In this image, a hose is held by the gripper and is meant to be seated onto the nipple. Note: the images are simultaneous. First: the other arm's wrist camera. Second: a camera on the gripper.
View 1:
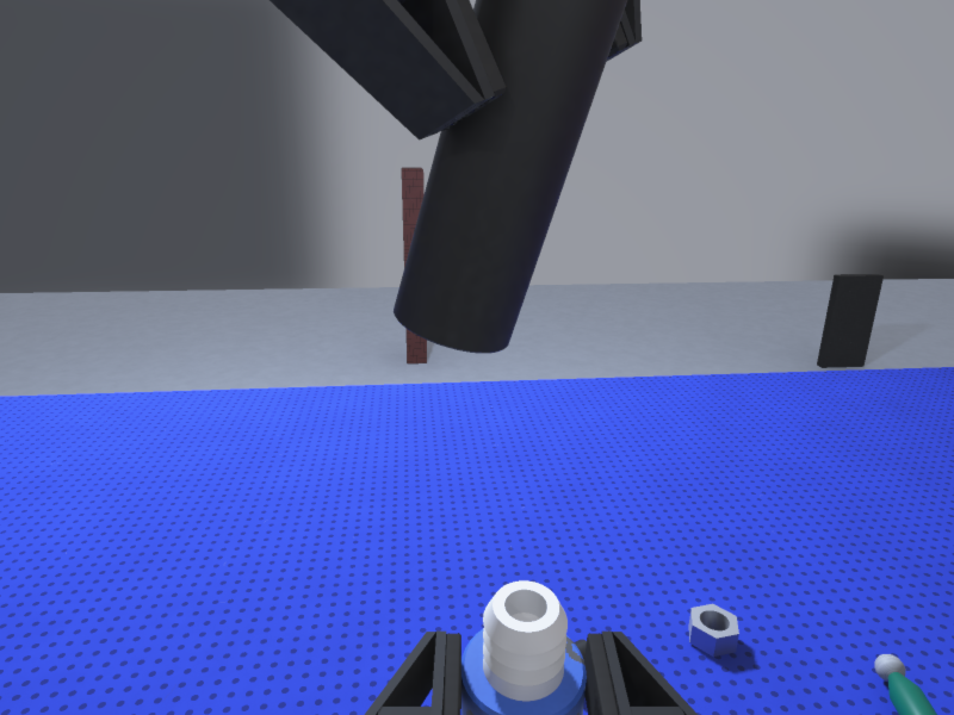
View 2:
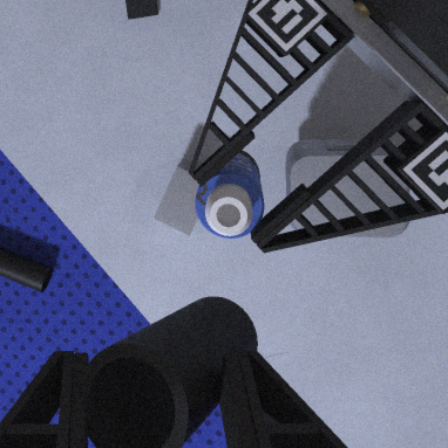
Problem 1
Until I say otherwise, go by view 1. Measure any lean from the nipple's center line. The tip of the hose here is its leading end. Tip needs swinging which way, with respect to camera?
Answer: Away from the camera.
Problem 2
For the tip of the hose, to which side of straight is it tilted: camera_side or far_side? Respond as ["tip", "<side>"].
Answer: ["tip", "camera_side"]
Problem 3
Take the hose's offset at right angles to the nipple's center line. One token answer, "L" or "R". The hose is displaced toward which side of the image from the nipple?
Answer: L
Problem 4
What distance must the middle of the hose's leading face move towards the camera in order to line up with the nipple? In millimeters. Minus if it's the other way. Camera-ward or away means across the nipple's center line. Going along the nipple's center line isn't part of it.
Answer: +12.8
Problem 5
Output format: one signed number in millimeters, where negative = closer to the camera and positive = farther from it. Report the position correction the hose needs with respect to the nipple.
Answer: -12.8
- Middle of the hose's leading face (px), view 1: x=451, y=326
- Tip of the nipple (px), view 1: x=525, y=605
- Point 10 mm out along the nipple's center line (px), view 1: x=528, y=554
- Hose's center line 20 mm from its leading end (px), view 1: x=491, y=194
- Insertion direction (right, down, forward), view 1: [0.00, 0.91, 0.41]
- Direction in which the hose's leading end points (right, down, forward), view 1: [-0.29, 0.89, 0.36]
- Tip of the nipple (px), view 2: x=228, y=215
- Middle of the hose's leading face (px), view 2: x=217, y=338
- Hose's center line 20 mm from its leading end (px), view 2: x=189, y=359
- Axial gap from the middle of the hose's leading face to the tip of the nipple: 41.3 mm
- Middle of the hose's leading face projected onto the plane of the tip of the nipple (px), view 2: x=222, y=275
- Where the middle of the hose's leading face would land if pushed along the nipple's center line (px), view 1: x=455, y=547
